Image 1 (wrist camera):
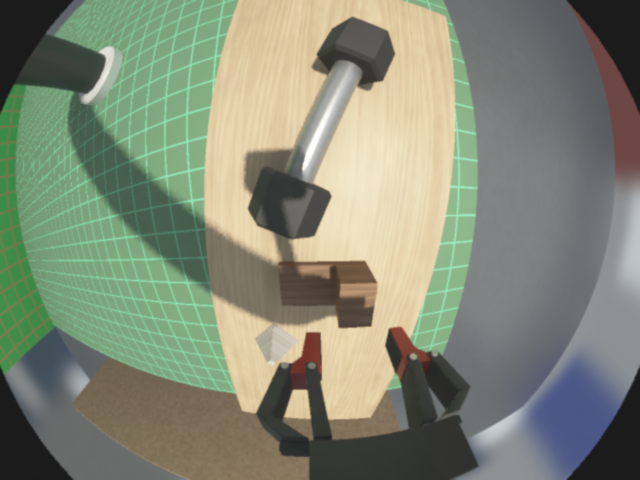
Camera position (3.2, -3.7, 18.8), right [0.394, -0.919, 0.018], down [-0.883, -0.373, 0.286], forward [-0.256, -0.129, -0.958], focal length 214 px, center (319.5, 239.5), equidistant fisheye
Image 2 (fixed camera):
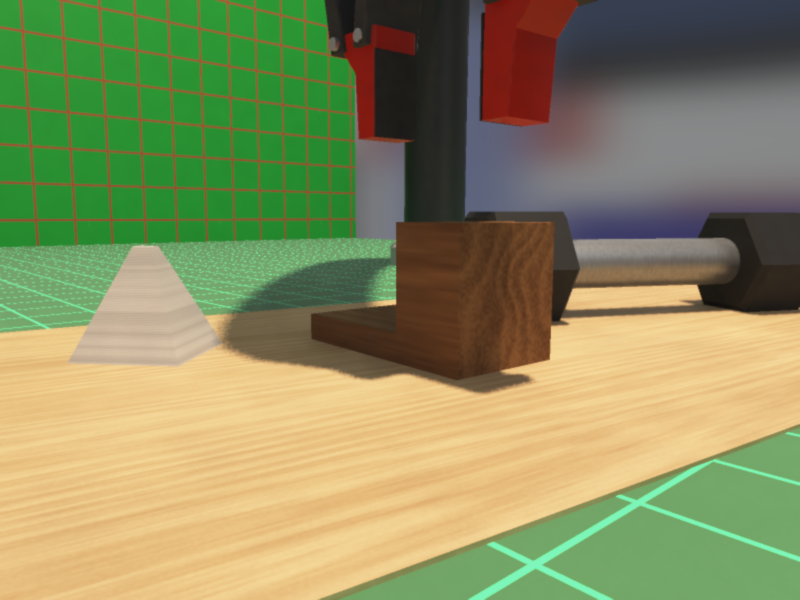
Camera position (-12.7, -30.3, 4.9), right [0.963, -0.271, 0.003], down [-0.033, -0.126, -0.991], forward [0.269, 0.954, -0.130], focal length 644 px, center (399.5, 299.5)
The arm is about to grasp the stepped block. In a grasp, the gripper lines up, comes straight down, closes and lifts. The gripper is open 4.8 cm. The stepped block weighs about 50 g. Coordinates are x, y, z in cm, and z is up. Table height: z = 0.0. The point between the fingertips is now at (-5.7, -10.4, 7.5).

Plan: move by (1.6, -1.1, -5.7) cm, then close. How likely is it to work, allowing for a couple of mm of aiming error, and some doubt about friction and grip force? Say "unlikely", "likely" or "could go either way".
could go either way
